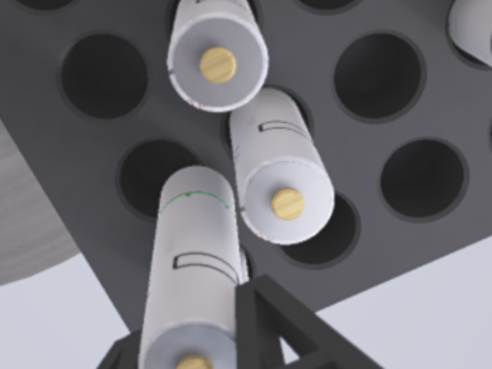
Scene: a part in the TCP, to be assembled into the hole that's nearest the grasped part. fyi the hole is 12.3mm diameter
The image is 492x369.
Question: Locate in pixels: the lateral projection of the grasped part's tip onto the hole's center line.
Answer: (160, 188)

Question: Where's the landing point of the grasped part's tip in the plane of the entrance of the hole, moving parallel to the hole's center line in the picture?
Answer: (197, 192)

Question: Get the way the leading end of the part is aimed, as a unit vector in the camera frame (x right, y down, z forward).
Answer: [0.00, -0.34, 0.94]

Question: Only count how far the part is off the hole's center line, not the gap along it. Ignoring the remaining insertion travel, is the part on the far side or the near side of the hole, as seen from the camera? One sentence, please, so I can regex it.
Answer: It is on the far side.

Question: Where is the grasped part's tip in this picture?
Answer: (197, 199)

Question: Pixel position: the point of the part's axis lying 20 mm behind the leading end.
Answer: (196, 259)

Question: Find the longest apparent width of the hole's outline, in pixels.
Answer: 84

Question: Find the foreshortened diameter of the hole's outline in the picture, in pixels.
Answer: 78

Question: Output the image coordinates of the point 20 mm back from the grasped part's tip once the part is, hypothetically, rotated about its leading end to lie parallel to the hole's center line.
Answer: (196, 259)

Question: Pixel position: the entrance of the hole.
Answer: (161, 181)

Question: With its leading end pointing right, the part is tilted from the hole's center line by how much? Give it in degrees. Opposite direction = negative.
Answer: 0

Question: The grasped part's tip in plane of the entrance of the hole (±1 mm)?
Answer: No

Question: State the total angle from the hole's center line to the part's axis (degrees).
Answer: 0
